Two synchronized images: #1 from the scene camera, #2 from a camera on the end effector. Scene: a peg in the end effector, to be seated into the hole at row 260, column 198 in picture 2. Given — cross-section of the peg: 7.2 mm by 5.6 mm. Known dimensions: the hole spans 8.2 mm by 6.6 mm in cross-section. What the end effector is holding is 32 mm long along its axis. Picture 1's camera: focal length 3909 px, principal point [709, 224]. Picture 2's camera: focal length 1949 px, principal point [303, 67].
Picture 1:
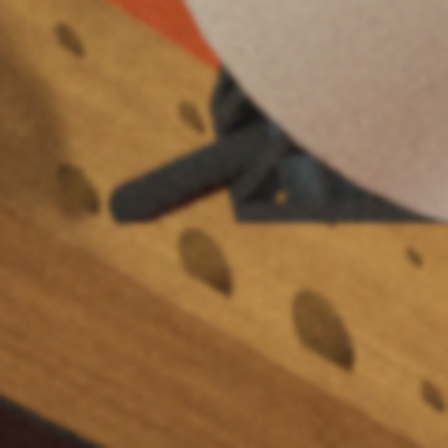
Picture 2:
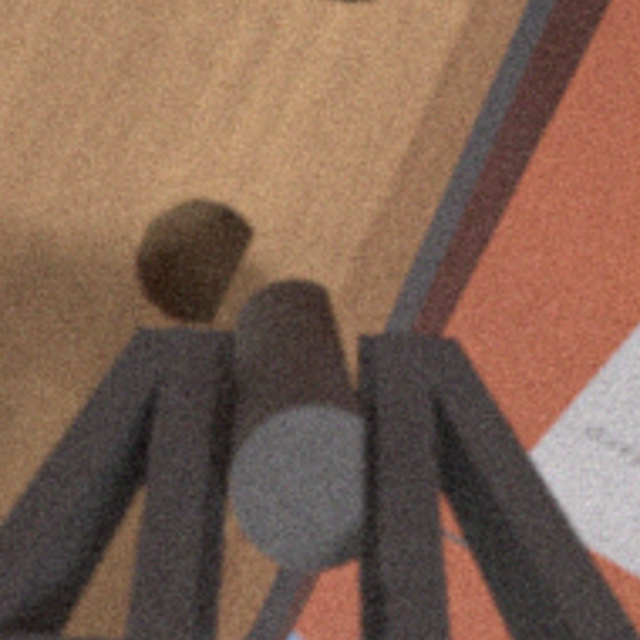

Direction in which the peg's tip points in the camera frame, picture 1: [-0.71, 0.27, 0.65]
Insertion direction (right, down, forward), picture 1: [-0.81, 0.43, 0.40]
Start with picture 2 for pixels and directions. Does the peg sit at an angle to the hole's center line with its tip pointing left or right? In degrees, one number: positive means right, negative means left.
-9
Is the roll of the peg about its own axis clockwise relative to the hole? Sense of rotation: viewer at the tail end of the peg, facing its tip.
No
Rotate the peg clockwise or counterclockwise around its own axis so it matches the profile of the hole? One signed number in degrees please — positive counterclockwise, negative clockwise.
-24
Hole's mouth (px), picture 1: [80, 190]
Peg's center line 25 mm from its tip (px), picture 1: [254, 153]
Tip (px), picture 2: [293, 338]
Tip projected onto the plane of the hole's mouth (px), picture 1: [73, 242]
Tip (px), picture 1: [130, 209]
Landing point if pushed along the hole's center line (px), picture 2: [314, 349]
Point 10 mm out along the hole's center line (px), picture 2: [168, 242]
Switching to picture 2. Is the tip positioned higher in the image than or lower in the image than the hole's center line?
Lower
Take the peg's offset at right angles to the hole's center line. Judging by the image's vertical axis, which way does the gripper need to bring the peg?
Up
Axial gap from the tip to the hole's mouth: 9.8 mm
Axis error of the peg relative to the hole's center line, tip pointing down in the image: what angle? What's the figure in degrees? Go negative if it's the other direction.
-15
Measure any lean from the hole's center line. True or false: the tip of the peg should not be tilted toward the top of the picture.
True
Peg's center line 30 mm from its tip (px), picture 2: [312, 474]
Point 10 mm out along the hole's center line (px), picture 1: [137, 157]
